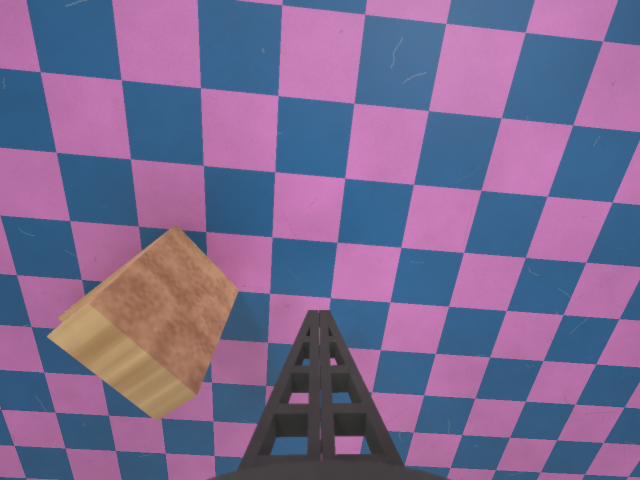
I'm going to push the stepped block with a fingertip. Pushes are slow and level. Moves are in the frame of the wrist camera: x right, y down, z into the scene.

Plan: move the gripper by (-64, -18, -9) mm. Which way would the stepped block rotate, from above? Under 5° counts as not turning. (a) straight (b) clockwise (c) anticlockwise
c

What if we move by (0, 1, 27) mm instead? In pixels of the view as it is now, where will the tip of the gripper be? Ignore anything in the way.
(319, 305)

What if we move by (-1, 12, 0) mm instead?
(315, 348)
